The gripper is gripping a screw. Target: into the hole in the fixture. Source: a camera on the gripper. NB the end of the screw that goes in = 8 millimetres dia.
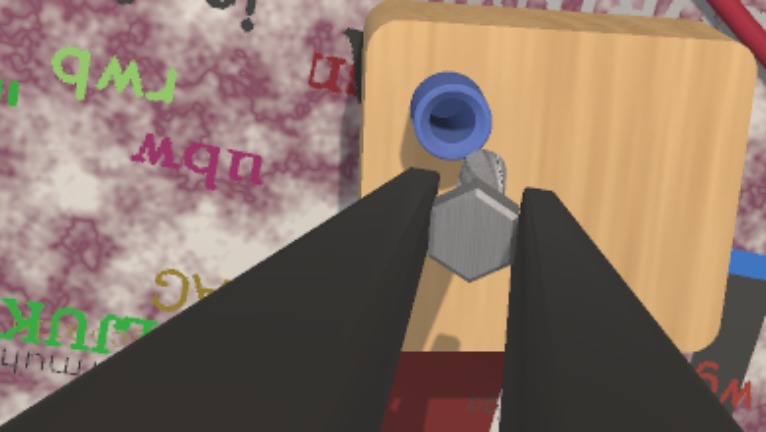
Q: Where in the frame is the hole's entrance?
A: (453,123)

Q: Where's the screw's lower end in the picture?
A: (483,170)

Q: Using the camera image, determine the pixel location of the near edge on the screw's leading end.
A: (476,150)

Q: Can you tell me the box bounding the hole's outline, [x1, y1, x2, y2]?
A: [430, 100, 476, 145]

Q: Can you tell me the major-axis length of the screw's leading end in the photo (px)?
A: 45 px

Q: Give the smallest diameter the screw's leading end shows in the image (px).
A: 43 px

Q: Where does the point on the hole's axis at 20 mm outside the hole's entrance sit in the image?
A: (464,152)

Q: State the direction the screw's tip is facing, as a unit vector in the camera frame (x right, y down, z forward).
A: [-0.03, -0.31, 0.95]

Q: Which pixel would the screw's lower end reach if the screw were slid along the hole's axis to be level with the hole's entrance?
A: (474,147)

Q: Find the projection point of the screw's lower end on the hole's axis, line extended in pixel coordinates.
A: (461,145)

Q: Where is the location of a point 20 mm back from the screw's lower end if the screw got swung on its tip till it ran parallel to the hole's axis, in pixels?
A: (498,207)

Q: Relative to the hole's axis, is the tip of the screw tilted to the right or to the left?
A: Right

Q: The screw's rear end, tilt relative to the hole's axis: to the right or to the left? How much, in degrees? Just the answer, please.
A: Left, 8 degrees

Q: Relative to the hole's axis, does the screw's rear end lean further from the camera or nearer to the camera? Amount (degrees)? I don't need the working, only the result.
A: Nearer, 5 degrees

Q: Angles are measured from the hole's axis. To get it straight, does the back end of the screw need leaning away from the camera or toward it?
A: Away from the camera

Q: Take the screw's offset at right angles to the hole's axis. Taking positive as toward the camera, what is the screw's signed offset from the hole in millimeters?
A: -5.7 mm
